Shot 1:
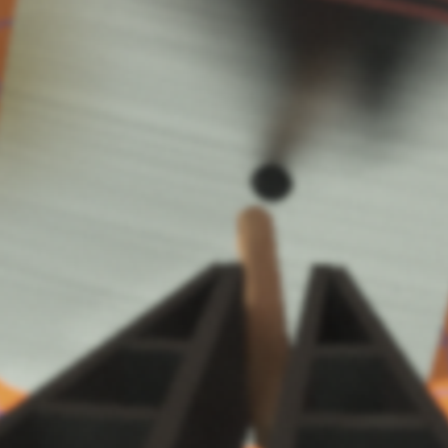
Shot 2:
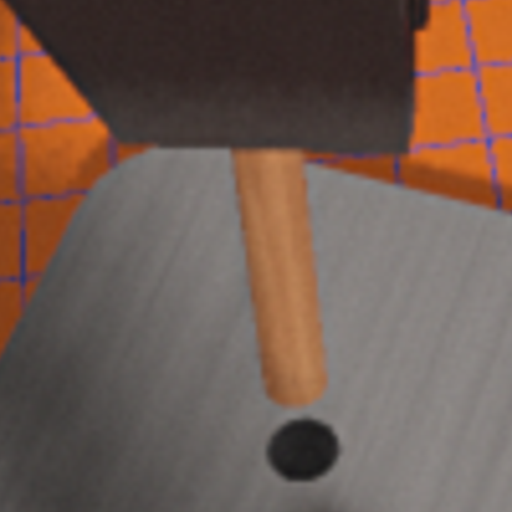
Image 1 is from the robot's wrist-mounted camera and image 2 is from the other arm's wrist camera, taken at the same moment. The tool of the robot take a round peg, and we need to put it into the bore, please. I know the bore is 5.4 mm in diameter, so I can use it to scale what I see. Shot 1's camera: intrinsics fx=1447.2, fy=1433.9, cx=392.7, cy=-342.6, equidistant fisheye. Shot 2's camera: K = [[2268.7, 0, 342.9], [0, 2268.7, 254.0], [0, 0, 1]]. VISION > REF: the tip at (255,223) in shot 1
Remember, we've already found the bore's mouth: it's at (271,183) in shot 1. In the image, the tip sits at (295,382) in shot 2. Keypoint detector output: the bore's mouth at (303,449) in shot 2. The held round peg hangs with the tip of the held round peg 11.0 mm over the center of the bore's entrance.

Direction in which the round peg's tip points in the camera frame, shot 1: [-0.13, -0.02, 0.99]
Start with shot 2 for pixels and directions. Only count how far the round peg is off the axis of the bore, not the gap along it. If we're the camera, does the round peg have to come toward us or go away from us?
away from us
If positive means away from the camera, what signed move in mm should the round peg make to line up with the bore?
+1.0 mm
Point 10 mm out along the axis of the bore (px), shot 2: (289,378)
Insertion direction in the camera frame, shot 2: [0.08, 0.57, 0.82]
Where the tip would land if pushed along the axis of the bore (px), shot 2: (309,460)
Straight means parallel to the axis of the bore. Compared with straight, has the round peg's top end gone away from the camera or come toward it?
Away
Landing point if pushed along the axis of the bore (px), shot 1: (264,187)
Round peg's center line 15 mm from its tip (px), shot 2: (277,233)
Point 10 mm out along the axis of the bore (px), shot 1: (263,215)
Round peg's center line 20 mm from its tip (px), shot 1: (262,298)
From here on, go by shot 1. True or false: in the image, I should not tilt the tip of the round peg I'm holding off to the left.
True
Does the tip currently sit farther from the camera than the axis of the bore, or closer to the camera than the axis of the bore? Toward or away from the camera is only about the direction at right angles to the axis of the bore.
Farther
